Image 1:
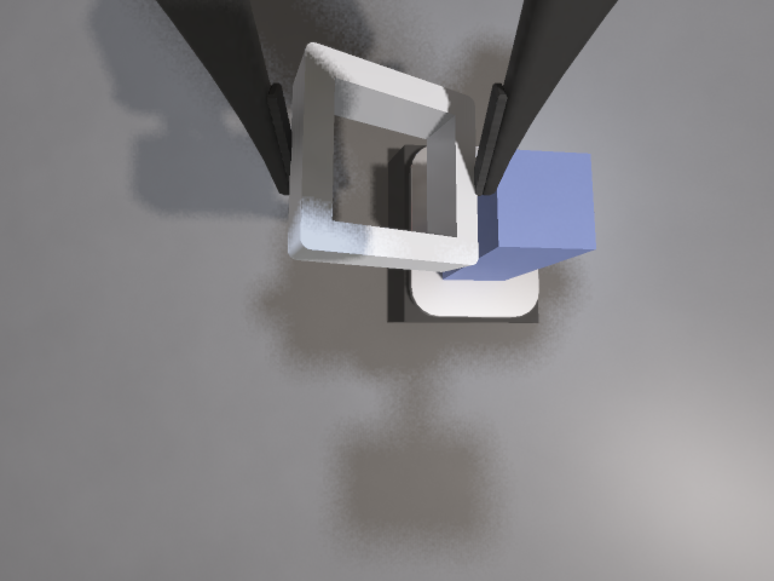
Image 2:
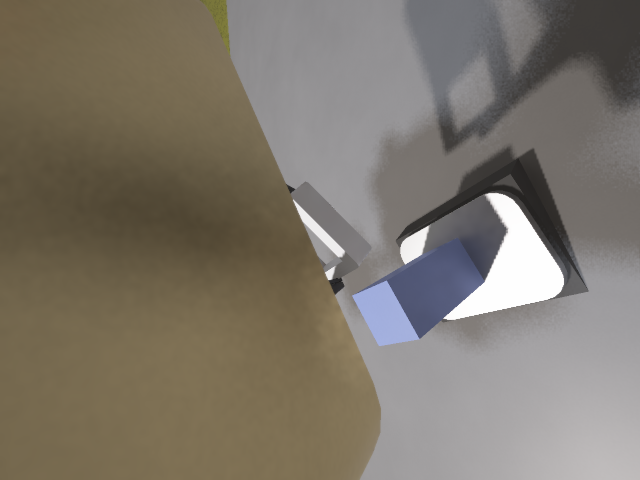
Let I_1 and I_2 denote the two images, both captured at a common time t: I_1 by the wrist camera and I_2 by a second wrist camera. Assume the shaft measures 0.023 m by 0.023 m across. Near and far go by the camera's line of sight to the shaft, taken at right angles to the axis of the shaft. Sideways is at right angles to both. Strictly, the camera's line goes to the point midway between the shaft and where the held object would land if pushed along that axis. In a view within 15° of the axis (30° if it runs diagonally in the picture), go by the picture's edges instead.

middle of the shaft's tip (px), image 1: (545, 198)
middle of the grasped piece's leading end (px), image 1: (375, 183)
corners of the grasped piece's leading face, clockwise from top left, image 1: (292, 78), (445, 123), (446, 272), (286, 259)
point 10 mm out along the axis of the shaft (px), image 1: (571, 180)
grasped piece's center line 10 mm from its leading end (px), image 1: (399, 163)
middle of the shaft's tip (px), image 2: (382, 315)
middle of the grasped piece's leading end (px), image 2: (318, 233)
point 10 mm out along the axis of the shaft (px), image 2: (365, 327)
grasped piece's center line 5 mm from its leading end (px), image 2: (311, 240)
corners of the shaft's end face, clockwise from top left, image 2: (352, 295), (386, 280), (419, 339), (379, 346)
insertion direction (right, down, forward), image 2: [0.76, -0.30, 0.58]
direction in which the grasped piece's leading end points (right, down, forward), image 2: [0.55, -0.60, 0.59]
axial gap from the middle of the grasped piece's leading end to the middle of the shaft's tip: 7.5 mm
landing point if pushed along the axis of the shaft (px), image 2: (332, 228)
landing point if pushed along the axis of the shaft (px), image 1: (373, 197)
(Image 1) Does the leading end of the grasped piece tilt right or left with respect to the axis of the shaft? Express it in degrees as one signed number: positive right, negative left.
-21
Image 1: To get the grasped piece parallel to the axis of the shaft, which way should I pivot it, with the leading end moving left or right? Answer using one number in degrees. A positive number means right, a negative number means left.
21
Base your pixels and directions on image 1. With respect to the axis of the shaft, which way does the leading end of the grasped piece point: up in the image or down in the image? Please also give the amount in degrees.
1 deg up
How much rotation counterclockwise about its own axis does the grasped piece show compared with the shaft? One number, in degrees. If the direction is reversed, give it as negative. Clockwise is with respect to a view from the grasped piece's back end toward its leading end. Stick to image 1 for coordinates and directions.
0
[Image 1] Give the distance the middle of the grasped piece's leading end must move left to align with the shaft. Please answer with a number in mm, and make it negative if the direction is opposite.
-39.5
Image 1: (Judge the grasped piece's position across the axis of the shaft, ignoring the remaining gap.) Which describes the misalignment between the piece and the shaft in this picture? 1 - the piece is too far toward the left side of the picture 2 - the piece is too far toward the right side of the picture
1
